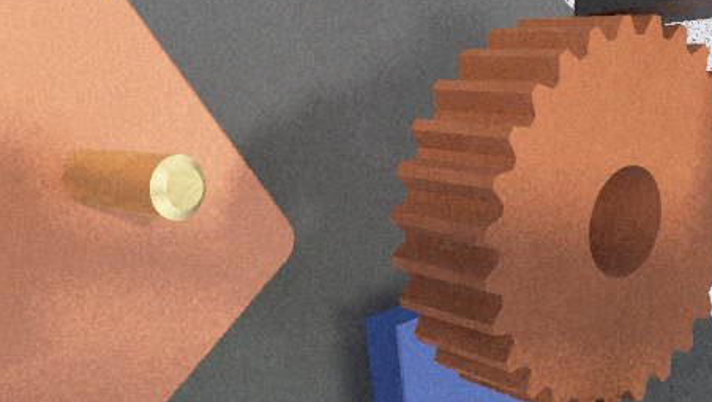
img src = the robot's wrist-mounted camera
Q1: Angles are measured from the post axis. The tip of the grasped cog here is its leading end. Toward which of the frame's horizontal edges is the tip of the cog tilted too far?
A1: Toward the top edge
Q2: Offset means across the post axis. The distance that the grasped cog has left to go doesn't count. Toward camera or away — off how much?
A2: 18.7 mm away from the camera.
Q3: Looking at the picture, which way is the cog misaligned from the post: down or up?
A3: Up
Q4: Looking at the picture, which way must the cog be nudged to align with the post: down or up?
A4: Down
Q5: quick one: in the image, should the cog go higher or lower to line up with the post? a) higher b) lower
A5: b
